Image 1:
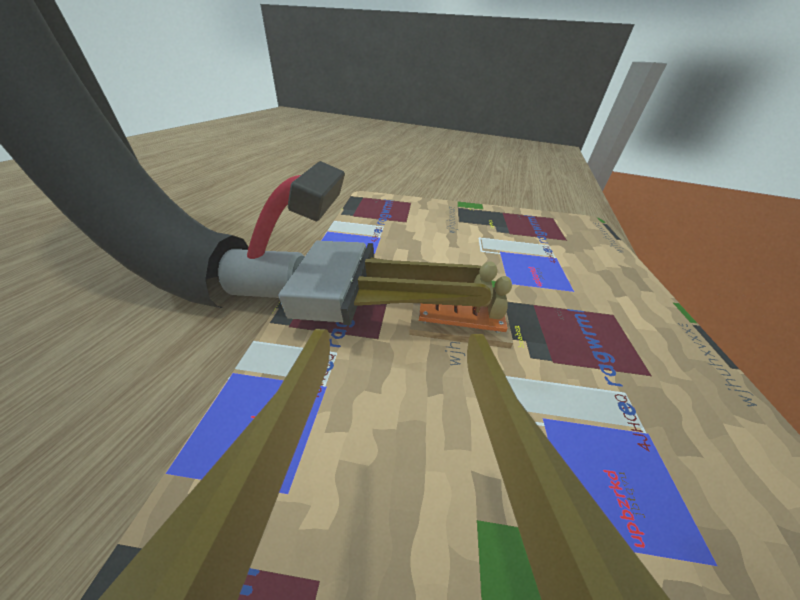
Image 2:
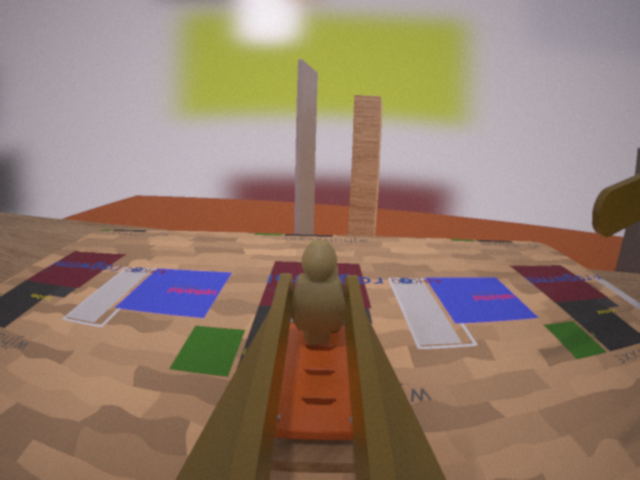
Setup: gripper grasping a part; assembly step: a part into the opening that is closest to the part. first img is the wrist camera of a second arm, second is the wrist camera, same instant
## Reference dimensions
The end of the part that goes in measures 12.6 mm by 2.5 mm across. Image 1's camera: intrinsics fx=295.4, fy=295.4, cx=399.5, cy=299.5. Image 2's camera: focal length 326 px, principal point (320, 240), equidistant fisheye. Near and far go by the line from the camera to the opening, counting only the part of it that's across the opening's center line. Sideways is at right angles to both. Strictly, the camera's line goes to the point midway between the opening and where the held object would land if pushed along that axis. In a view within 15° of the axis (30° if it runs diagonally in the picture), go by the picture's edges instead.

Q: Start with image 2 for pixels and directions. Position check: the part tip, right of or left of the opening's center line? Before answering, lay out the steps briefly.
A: Bottom at (316, 343), opening at (320, 347)
Gap along the axis ≈ 1.3 mm
Pushed straight in, it lands at (316, 345)
Its miss has a component of 3.3 px left
Scale that way ≈ 2.07 px/mm
Offset = 3.3 / 2.07 = 1.6 mm
So: left
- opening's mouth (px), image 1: (474, 310)
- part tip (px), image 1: (476, 308)
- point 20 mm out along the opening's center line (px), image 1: (479, 294)
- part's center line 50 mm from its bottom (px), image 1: (490, 265)
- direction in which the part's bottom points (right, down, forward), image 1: [-0.06, 0.76, 0.65]
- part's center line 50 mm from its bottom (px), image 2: (319, 245)
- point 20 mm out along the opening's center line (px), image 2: (321, 312)
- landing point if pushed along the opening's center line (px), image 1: (476, 309)
